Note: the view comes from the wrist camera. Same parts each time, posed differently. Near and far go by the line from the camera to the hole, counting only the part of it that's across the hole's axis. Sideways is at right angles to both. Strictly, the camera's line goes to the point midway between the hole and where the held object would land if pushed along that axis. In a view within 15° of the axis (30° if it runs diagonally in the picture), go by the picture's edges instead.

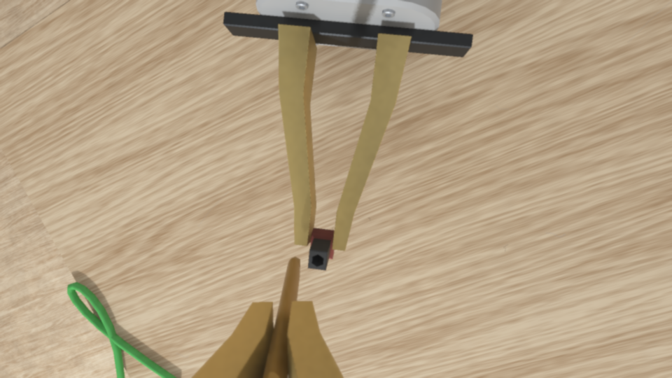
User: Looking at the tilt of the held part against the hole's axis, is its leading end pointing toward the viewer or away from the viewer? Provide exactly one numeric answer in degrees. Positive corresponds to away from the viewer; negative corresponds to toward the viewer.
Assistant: 8
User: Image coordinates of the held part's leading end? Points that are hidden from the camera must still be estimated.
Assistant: (295, 261)
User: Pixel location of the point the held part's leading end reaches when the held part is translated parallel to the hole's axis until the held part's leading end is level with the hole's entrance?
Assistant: (295, 260)

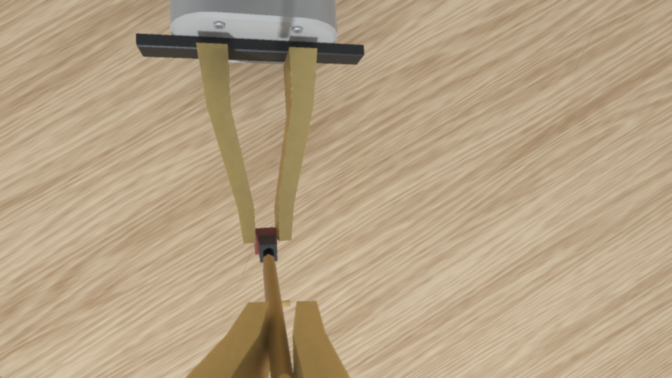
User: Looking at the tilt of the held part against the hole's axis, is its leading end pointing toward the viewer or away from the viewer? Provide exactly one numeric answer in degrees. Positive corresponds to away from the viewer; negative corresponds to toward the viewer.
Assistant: 1
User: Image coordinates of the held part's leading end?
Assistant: (268, 259)
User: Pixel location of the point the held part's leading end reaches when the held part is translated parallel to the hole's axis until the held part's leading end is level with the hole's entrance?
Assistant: (265, 247)

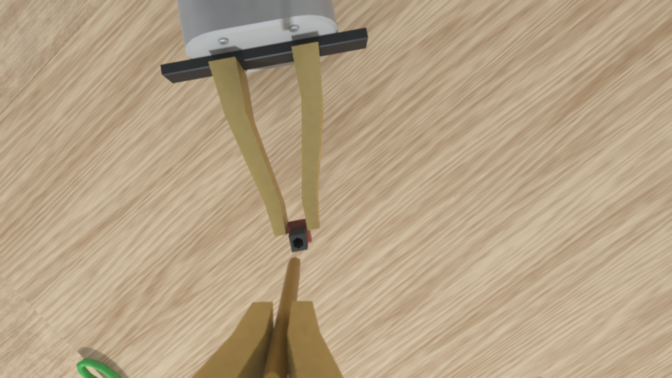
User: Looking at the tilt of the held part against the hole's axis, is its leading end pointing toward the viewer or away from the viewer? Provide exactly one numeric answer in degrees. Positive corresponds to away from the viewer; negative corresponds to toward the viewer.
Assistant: 1
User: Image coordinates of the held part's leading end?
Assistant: (295, 261)
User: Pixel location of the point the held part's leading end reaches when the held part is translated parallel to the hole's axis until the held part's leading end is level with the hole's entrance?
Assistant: (298, 242)

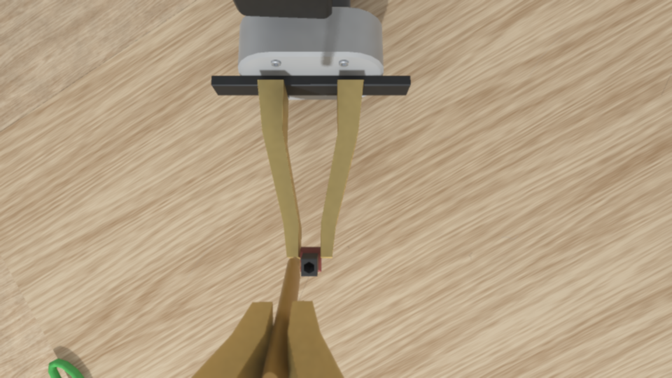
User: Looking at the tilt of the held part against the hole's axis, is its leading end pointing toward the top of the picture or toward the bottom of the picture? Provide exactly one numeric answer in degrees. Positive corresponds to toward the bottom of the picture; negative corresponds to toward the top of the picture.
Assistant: -7
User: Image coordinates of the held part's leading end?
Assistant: (295, 261)
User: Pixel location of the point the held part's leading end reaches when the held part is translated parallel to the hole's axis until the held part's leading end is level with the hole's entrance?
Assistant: (299, 252)

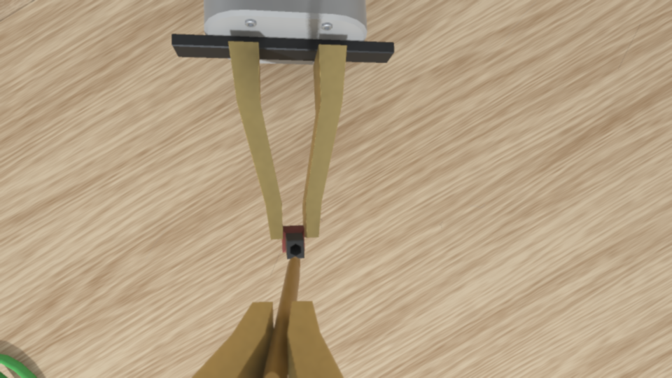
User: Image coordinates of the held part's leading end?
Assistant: (295, 261)
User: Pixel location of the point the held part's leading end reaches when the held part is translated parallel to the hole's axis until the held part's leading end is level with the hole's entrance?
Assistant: (293, 252)

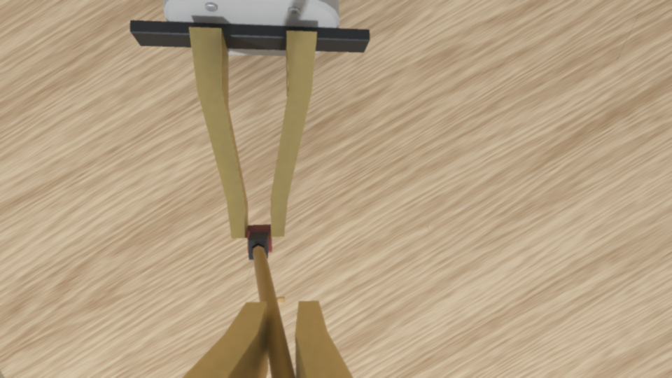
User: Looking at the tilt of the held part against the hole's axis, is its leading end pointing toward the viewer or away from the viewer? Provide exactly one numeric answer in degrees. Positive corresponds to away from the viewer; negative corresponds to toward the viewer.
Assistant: -6
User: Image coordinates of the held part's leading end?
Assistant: (258, 250)
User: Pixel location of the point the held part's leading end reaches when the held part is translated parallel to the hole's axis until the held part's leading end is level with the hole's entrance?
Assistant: (258, 250)
